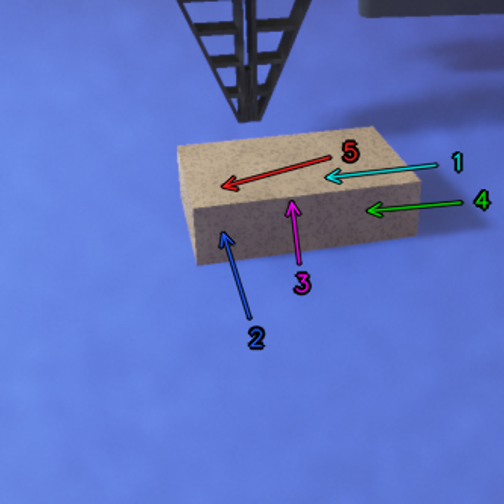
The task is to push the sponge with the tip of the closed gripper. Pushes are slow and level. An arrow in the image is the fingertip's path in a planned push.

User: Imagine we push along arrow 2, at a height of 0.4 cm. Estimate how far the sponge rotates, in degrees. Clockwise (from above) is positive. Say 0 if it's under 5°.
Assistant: 16
